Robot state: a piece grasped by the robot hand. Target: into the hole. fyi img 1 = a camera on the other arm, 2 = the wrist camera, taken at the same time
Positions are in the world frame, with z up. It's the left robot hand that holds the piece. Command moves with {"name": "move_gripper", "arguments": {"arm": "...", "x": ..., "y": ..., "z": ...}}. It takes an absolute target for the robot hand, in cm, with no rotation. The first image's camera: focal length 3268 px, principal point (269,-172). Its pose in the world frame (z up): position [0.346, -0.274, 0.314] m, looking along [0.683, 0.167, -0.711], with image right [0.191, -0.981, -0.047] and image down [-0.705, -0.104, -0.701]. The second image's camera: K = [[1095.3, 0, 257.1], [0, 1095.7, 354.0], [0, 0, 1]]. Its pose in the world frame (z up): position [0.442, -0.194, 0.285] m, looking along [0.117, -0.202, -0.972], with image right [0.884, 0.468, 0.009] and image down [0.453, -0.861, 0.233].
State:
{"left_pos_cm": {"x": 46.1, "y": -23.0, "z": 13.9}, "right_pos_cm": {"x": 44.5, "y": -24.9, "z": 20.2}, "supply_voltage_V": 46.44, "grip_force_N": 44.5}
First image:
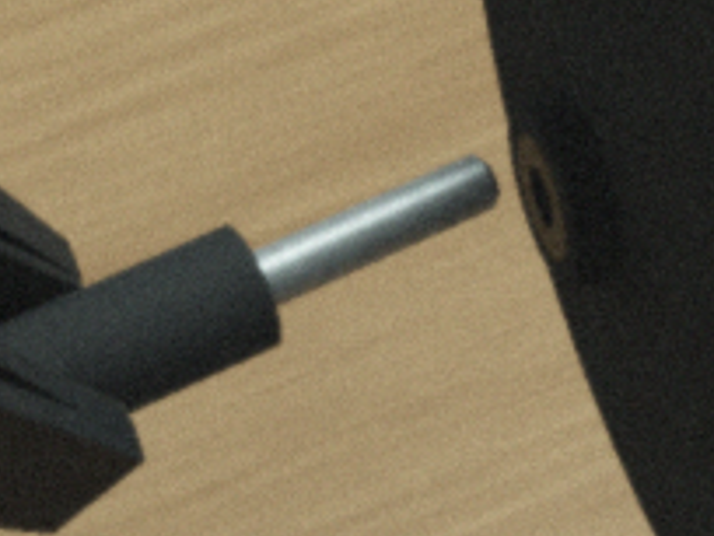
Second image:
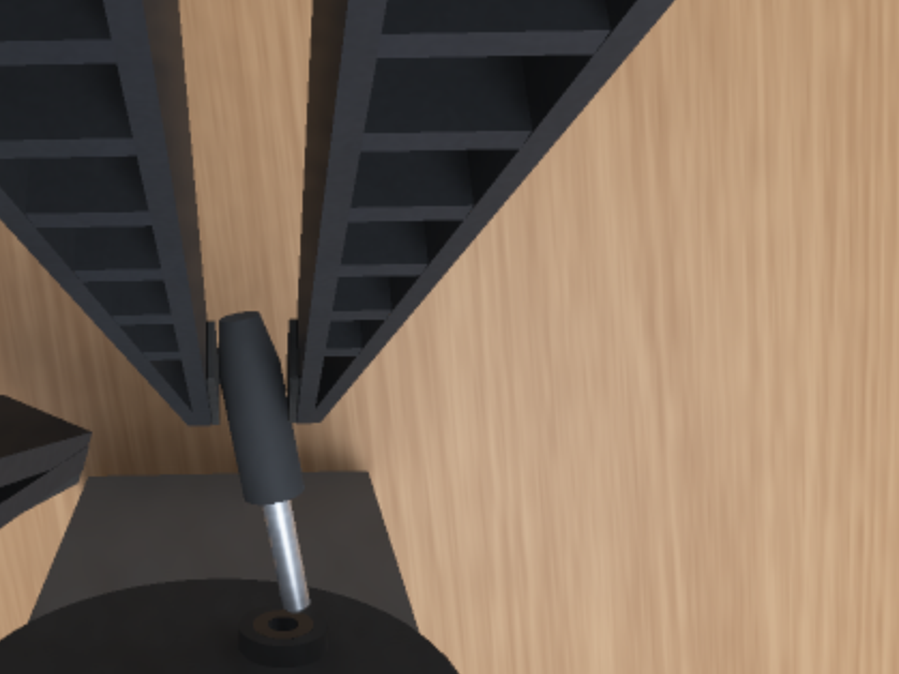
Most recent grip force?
44.5 N
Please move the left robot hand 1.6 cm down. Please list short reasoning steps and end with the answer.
Now at {"x": 46.1, "y": -23.0, "z": 13.9}
Move by {"x": 0.0, "y": 0.0, "z": -1.6}
x: 46.1 + 0.0 = 46.1
y: -23.0 + 0.0 = -23.0
z: 13.9 - 1.6 = 12.3
=> {"name": "move_gripper", "arguments": {"arm": "left", "x": 46.1, "y": -23.0, "z": 12.3}}
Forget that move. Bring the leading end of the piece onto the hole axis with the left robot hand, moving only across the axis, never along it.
{"name": "move_gripper", "arguments": {"arm": "left", "x": 45.9, "y": -23.1, "z": 13.8}}
